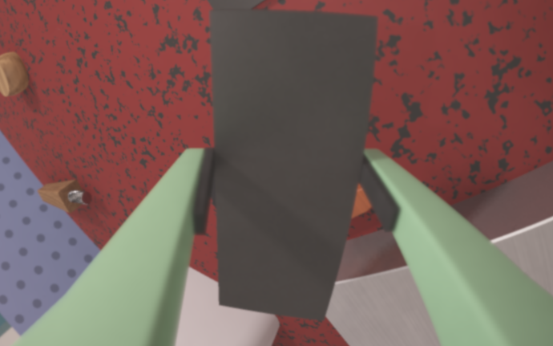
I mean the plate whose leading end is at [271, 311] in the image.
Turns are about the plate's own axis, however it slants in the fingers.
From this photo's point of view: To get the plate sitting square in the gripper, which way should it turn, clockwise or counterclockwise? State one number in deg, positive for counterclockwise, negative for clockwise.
+12.0
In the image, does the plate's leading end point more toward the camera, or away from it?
away
